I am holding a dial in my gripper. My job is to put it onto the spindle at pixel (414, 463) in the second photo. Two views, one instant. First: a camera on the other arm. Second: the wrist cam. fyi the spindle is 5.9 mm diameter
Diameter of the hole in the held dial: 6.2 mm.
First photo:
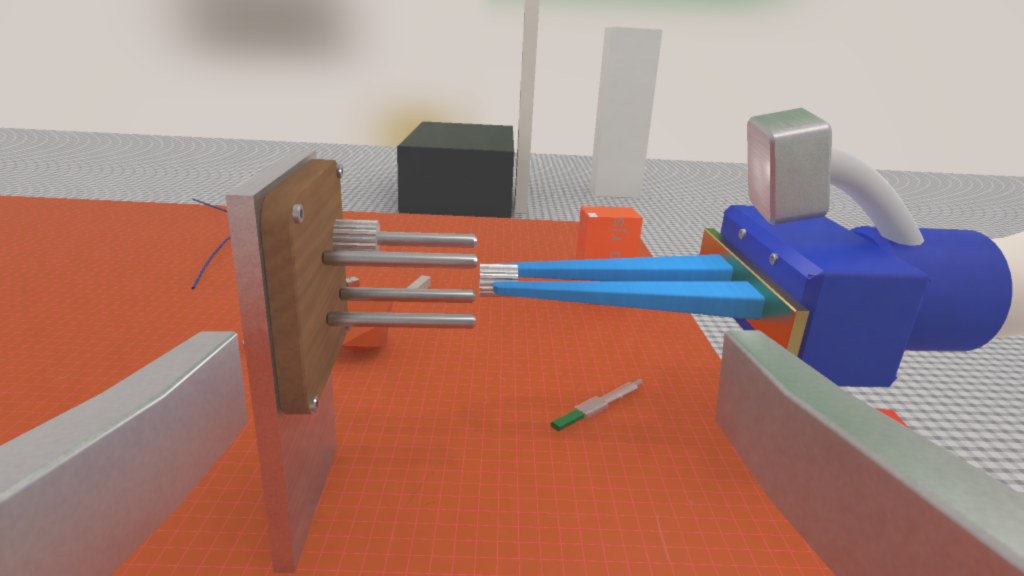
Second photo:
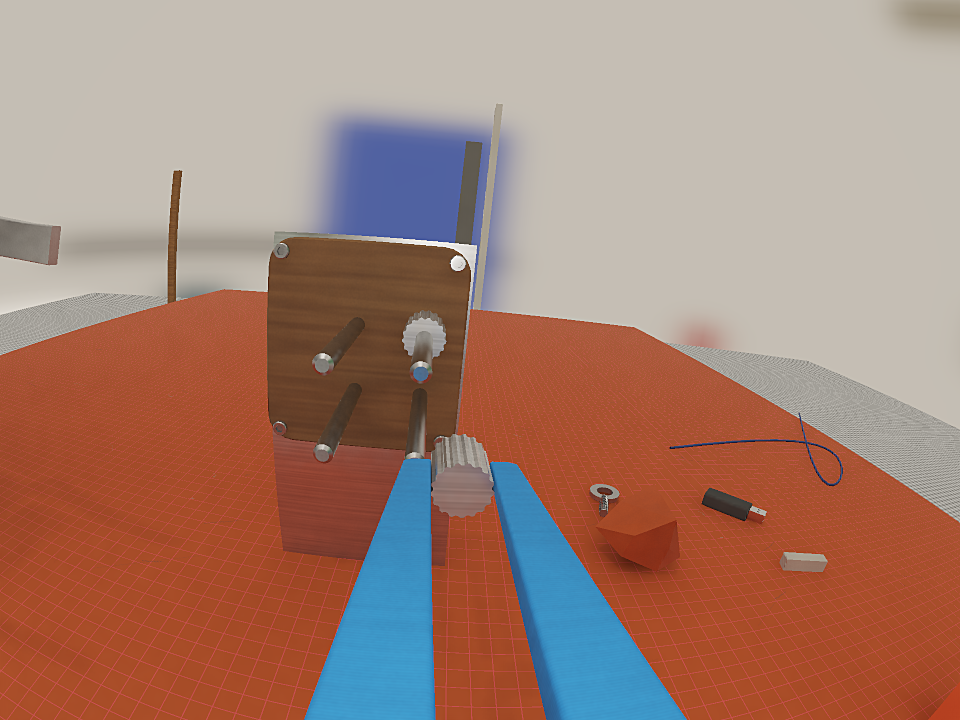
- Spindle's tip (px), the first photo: (474, 296)
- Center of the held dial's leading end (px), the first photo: (479, 280)
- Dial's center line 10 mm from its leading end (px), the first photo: (501, 280)
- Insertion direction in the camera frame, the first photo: [-1.00, -0.02, -0.07]
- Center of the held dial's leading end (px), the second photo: (458, 459)
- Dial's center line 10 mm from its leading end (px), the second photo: (460, 477)
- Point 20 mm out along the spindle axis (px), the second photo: (411, 502)
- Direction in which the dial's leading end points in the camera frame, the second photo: [-0.09, -0.24, 0.97]
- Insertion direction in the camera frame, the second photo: [-0.09, -0.25, 0.96]
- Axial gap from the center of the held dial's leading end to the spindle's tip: 0.21 cm
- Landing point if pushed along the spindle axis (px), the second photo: (458, 455)
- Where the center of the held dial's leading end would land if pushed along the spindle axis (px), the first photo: (475, 280)

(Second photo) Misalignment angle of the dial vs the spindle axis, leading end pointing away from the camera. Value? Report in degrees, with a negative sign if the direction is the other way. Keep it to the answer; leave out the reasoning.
0

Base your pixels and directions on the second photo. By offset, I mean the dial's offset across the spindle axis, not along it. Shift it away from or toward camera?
Away

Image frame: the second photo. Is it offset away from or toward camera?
Toward
